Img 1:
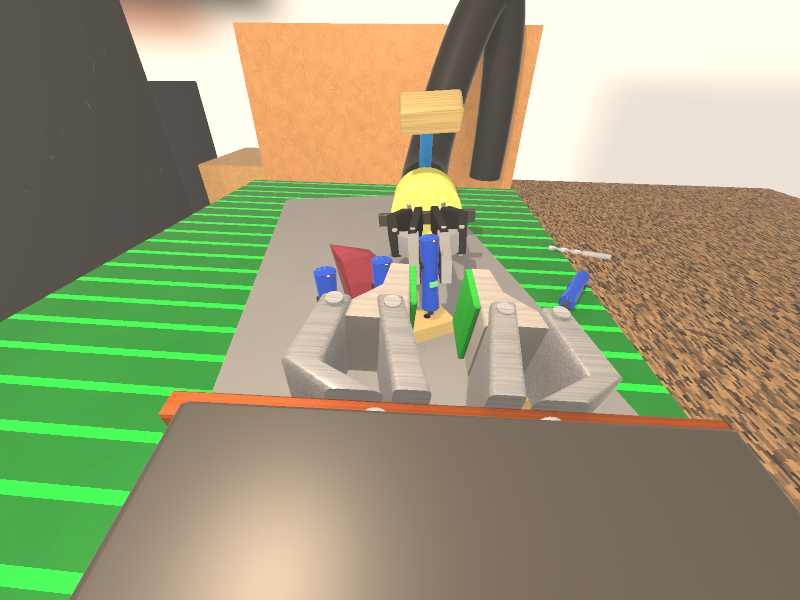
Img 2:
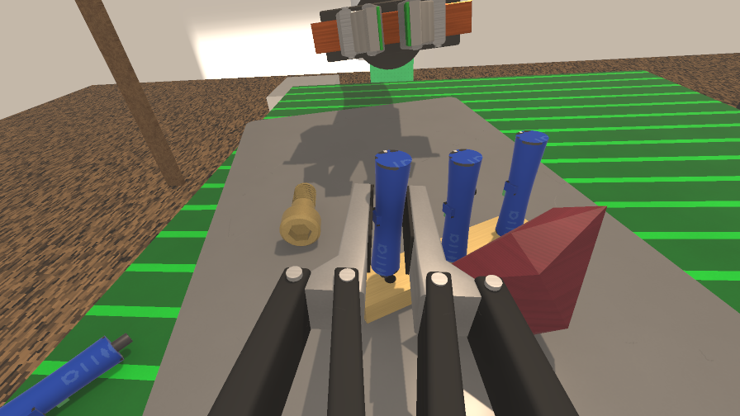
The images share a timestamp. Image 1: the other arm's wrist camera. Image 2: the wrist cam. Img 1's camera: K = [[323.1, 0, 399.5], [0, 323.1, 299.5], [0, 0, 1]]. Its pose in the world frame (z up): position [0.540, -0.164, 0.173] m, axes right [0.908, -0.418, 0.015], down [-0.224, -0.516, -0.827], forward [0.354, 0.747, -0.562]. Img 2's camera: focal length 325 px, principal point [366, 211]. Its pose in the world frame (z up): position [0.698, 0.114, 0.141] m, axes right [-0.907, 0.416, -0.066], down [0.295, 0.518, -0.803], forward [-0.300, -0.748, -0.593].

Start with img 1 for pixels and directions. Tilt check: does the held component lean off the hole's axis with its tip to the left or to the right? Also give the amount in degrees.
right, 4.8°

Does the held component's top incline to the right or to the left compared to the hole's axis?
left
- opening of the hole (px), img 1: [426, 316]
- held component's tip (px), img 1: [430, 313]
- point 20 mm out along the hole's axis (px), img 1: [428, 295]
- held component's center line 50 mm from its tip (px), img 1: [429, 256]
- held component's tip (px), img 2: [384, 274]
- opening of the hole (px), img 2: [390, 278]
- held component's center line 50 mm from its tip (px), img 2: [390, 189]
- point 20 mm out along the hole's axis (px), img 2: [389, 249]
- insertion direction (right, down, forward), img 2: [0.07, 0.80, 0.59]
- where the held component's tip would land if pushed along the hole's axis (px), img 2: [384, 278]
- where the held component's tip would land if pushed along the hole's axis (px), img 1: [430, 316]
